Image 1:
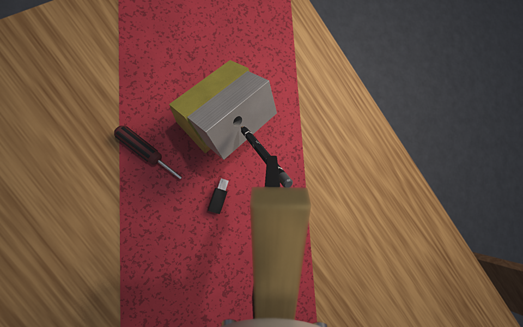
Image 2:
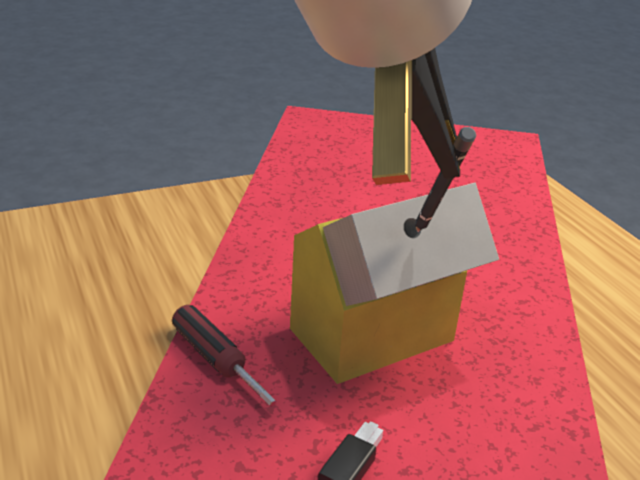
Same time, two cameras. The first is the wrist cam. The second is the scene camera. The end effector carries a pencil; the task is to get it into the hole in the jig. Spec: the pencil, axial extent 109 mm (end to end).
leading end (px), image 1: (241, 126)
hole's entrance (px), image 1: (237, 121)
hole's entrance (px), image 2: (412, 228)
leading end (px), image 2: (417, 231)
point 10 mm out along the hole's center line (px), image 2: (421, 224)
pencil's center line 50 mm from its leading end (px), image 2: (437, 192)
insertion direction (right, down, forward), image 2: [-0.42, 0.18, 0.89]
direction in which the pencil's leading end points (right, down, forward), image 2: [-0.08, 0.37, 0.92]
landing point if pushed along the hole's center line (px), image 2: (411, 233)
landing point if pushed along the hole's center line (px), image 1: (237, 123)
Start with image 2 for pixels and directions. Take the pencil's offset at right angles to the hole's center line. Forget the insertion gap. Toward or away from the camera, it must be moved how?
Away from the camera
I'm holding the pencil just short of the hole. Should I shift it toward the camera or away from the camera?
I should shift it away from the camera.
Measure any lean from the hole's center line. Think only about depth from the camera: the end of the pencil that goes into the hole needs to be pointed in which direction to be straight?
Toward the camera
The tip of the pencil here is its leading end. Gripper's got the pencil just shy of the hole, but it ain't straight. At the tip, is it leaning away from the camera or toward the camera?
Away
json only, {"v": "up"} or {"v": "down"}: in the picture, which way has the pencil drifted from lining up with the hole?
{"v": "down"}
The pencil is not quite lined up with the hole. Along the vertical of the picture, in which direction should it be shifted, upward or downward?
Upward
